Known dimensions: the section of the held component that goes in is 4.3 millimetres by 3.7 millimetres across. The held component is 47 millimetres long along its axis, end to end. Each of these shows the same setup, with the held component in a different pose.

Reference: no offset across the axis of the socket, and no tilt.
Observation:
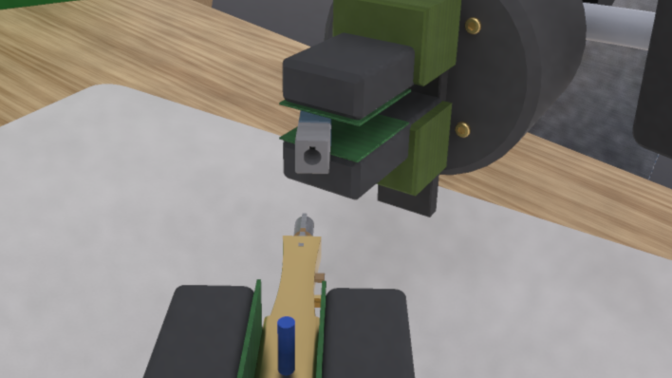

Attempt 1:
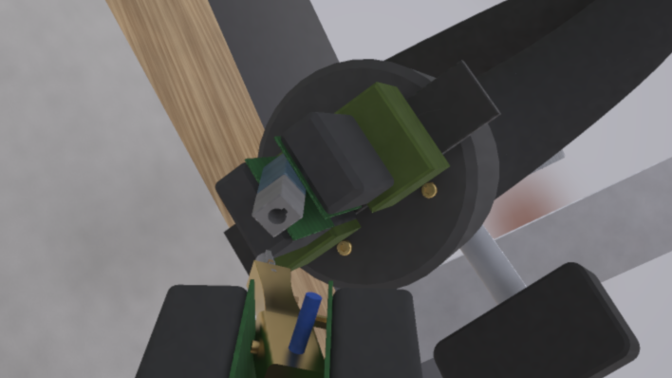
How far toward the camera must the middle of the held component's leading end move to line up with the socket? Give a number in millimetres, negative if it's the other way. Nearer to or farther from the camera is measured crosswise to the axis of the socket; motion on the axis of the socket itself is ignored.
-2.9

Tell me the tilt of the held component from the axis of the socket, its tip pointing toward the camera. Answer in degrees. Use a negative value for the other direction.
-16

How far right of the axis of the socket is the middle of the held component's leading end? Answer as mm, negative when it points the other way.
-0.8

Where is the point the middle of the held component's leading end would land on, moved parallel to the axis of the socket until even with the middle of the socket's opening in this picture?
(275, 204)

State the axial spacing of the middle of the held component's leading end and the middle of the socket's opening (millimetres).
22.0 mm

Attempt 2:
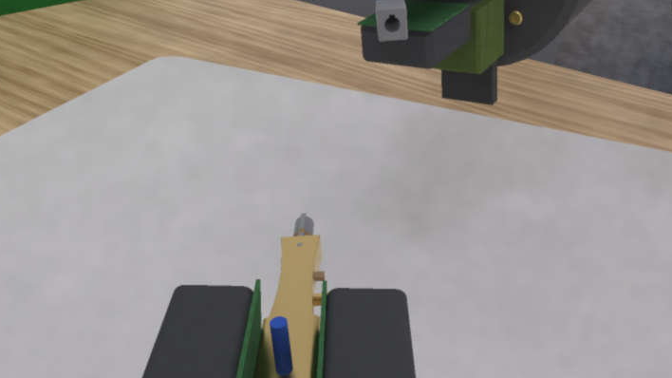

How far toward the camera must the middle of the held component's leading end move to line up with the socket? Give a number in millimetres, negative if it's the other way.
21.7

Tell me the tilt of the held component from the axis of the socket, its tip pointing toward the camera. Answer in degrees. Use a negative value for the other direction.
0

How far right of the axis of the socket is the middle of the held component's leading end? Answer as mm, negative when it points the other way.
-20.4

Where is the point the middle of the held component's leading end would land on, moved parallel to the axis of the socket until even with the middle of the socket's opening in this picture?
(318, 100)

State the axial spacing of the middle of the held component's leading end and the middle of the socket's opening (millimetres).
63.5 mm

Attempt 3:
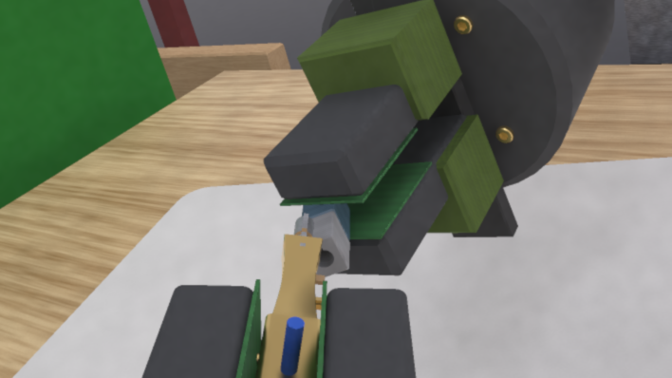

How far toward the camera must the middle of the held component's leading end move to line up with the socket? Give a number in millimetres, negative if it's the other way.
-9.3

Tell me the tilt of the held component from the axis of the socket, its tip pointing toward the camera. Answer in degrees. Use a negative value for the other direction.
0

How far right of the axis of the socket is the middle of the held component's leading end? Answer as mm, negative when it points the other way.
-4.3

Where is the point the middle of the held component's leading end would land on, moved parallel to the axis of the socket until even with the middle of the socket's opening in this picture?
(305, 217)

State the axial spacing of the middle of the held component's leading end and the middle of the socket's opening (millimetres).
2.2 mm

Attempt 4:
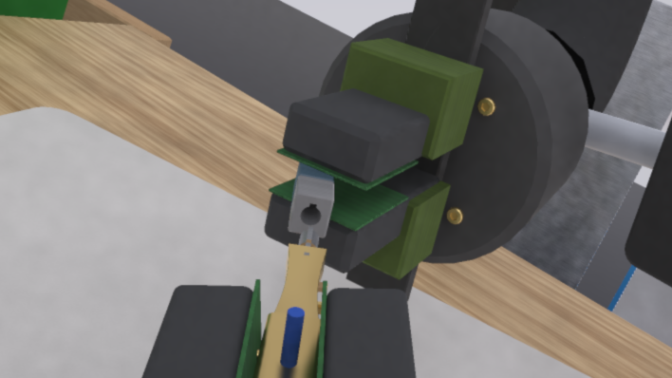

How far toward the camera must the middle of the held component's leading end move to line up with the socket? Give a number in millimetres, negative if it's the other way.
1.8

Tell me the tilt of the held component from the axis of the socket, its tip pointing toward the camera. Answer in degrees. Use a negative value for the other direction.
1

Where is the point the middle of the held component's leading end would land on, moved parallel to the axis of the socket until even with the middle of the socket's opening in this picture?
(310, 223)

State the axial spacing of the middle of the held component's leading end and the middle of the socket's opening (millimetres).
6.2 mm

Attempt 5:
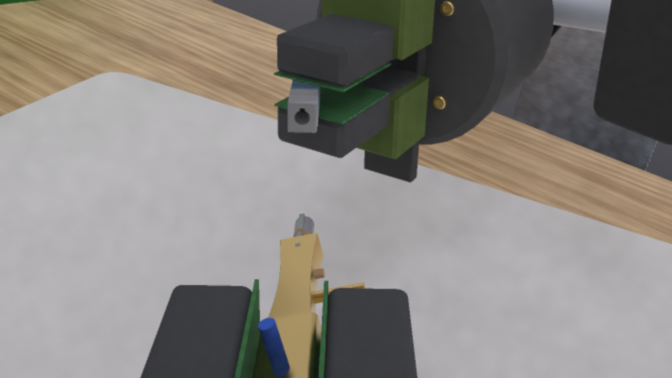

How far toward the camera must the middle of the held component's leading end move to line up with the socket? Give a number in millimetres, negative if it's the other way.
-2.6

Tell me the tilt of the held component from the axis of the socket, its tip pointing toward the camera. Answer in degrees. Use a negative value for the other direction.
0

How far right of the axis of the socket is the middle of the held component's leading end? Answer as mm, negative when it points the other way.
3.8

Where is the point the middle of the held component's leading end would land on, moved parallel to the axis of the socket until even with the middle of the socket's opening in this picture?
(317, 110)

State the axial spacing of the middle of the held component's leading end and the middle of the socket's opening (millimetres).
56.6 mm

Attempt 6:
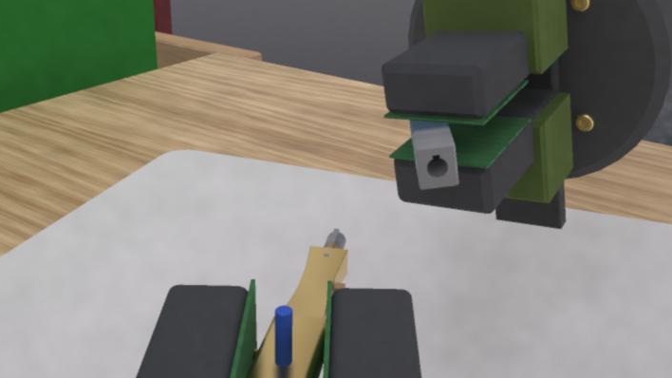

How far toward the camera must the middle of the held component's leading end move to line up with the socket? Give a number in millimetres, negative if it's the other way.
11.4

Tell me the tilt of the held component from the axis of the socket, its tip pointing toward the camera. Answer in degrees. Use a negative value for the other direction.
-3

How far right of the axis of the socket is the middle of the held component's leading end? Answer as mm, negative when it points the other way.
-20.9

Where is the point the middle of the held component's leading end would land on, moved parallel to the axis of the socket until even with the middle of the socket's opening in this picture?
(337, 225)

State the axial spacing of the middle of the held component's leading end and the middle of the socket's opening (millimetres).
5.7 mm

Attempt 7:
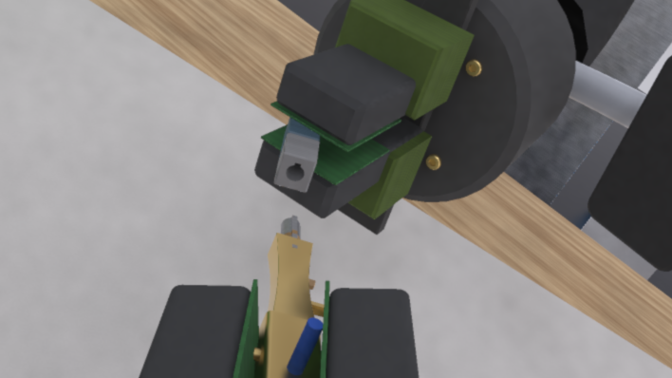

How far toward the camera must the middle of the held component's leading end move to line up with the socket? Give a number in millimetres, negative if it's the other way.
-3.1

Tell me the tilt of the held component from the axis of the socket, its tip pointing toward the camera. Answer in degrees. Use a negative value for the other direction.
-5

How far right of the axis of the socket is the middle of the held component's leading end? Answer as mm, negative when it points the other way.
0.9

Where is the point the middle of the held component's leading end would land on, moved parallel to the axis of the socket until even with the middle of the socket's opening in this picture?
(300, 162)

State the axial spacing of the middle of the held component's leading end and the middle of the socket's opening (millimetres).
24.0 mm
